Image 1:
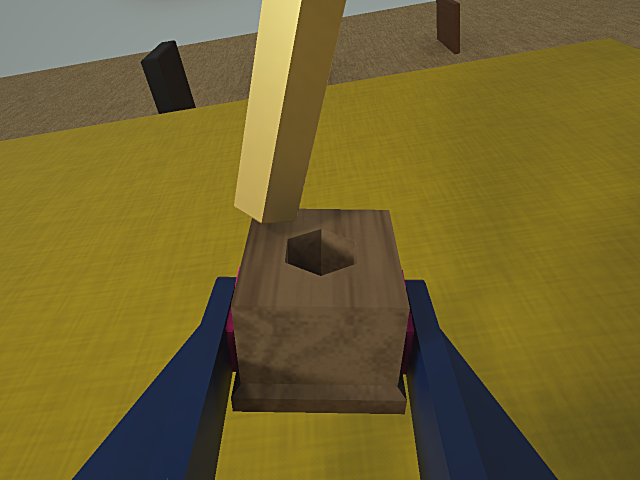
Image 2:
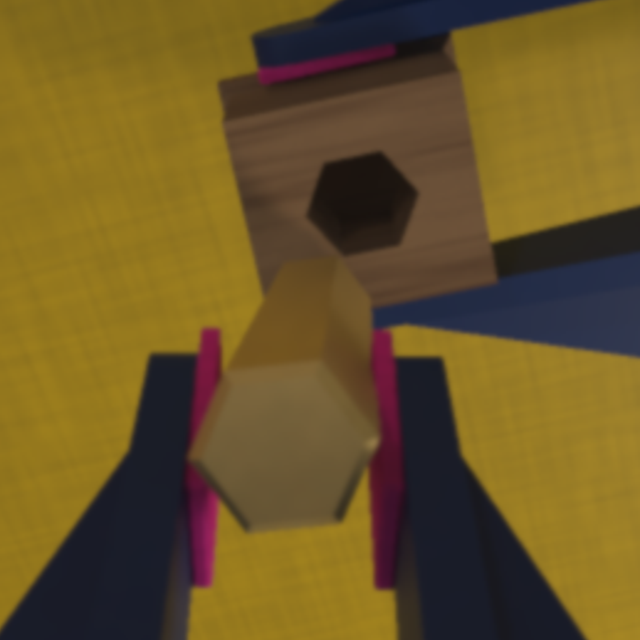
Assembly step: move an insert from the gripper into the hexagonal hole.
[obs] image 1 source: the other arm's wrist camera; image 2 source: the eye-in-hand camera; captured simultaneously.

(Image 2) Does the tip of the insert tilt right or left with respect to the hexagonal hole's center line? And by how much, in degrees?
1 degree right
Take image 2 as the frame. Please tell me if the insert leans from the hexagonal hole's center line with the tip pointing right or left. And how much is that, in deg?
1 degree right
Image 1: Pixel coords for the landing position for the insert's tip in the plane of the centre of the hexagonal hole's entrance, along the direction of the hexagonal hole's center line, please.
[268, 226]
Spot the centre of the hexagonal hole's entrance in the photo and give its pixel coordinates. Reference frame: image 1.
[321, 250]
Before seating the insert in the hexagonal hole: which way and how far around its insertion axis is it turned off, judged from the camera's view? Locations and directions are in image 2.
clockwise 5°
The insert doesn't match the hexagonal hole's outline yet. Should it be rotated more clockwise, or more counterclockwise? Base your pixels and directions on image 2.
It should be rotated more counterclockwise.
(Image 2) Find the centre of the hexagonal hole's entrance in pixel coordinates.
[362, 204]
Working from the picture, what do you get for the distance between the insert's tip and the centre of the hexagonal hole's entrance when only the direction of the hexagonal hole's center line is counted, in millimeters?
3.7
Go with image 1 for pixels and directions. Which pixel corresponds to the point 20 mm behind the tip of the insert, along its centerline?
[288, 96]
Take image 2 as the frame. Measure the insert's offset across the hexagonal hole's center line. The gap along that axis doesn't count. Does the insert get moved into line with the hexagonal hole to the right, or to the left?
right
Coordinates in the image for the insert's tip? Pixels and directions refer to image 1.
[267, 208]
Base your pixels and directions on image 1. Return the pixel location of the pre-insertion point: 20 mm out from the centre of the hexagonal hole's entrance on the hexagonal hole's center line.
[322, 136]
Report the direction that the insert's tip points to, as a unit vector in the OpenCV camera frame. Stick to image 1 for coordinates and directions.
[-0.22, 0.81, 0.55]
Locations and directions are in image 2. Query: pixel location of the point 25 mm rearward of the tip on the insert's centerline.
[307, 342]
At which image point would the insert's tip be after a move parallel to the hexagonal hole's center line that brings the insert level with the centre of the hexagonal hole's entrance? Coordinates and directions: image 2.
[316, 292]
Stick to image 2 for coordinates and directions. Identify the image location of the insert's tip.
[317, 303]
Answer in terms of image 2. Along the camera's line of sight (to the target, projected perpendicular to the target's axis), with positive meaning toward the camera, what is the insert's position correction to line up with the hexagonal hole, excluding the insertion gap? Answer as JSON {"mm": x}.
{"mm": 10.2}
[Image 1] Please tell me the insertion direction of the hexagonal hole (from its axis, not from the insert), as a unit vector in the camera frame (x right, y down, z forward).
[-0.01, 0.83, 0.56]
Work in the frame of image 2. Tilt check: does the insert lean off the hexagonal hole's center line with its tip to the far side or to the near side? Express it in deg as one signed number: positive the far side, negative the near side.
+12
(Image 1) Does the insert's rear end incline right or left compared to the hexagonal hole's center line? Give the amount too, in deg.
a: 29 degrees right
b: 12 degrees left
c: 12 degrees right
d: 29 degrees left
c
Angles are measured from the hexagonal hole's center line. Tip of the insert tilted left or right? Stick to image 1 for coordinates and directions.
Left
